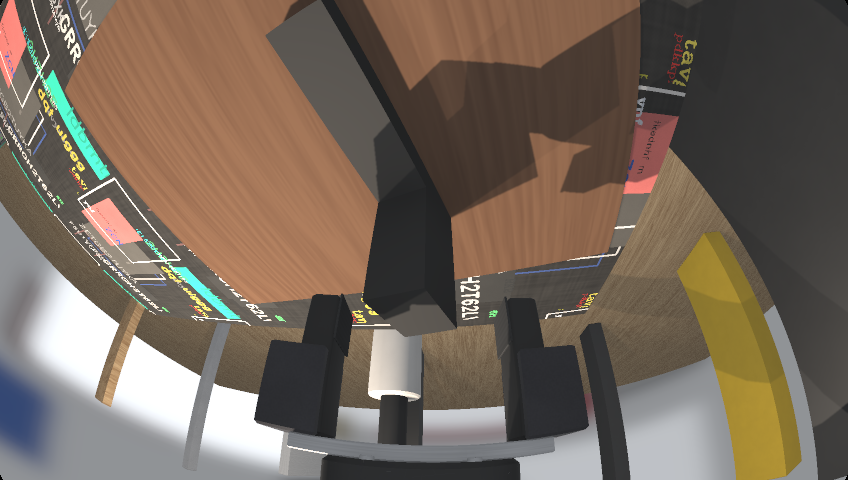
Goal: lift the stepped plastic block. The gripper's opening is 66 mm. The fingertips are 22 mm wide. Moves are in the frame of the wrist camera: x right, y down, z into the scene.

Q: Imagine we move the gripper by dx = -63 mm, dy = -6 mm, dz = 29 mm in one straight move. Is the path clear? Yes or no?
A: No

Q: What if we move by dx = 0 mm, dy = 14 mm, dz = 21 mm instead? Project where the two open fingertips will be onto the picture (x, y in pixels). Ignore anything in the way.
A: [359, 324] and [487, 326]

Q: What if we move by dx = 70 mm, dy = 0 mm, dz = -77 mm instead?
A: [601, 381] and [751, 337]
